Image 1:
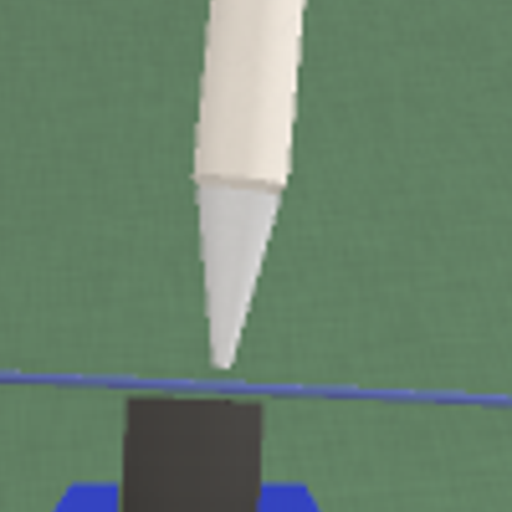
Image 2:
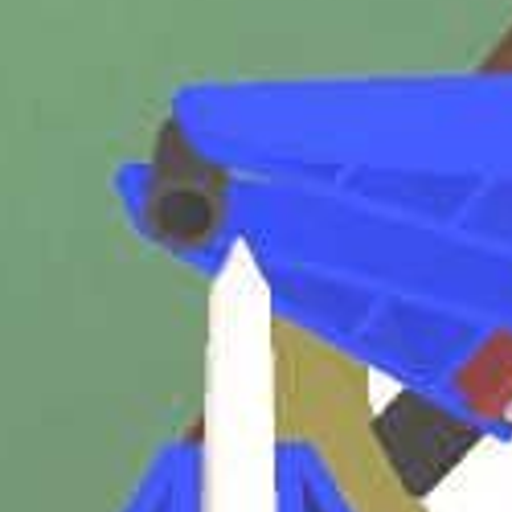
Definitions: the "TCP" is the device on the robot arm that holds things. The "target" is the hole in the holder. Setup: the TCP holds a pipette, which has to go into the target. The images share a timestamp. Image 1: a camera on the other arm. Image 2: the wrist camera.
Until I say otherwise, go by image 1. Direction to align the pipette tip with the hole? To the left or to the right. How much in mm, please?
2.3 mm left

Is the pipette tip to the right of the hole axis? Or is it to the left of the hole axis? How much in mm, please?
2.3 mm right

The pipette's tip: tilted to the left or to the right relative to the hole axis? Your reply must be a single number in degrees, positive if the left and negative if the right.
+3

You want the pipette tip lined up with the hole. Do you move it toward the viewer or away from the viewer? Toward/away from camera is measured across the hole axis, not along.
Away

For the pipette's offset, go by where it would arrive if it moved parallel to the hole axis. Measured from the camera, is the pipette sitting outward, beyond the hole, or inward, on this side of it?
Inward

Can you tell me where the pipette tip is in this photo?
(221, 367)

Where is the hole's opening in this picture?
(194, 399)

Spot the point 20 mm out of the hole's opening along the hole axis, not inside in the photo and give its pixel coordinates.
(204, 177)

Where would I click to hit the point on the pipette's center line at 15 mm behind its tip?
(238, 194)

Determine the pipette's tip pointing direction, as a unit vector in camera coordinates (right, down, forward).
[-0.10, 0.97, -0.22]

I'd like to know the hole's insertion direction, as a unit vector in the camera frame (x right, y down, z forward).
[-0.04, 0.97, -0.22]

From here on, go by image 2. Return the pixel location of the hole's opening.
(184, 214)

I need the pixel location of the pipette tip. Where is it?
(240, 242)

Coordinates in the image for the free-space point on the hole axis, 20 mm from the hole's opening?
(174, 284)

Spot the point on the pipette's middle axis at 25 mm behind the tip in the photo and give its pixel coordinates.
(239, 327)

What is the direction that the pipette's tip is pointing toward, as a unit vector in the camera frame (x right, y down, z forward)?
[0.00, -0.36, 0.93]

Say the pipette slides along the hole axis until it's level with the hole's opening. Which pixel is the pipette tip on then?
(240, 232)

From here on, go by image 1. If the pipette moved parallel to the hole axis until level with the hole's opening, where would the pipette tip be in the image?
(220, 400)
